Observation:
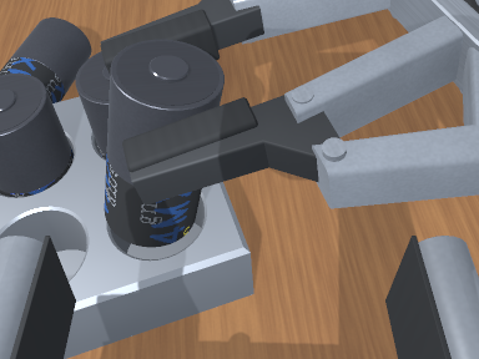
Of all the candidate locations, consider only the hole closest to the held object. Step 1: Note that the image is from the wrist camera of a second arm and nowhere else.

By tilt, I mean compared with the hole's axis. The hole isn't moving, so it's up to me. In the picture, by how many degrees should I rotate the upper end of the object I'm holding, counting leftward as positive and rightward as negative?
15°

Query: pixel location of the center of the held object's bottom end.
(151, 208)

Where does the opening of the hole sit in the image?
(156, 214)

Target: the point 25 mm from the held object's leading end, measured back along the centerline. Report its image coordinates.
(158, 147)

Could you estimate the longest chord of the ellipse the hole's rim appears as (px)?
98 px

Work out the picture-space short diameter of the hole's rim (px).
80 px

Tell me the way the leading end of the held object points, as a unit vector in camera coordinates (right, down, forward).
[-0.17, 0.77, 0.62]

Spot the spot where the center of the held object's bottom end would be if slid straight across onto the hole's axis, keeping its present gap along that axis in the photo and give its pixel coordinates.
(155, 207)

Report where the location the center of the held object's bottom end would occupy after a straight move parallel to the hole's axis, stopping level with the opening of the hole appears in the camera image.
(152, 215)
